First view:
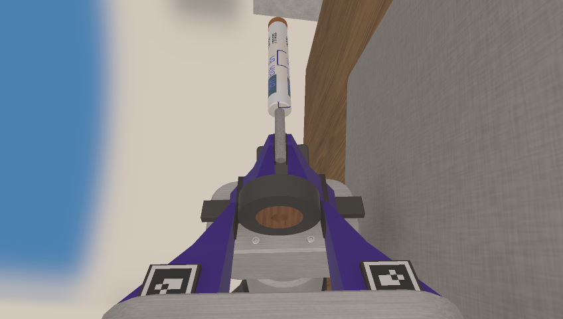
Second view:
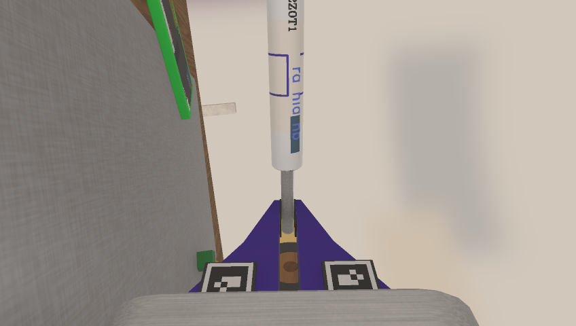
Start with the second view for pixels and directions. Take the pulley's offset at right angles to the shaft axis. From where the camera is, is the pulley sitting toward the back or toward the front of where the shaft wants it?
front

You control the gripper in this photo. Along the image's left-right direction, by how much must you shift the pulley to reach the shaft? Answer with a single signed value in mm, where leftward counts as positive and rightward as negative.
+1.2 mm

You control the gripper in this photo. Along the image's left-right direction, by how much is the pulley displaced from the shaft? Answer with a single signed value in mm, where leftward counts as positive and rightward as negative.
-1.2 mm

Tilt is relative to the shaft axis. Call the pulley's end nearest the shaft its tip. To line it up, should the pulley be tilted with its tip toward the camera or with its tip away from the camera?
Tilt it 1.7° with its tip away from the camera.
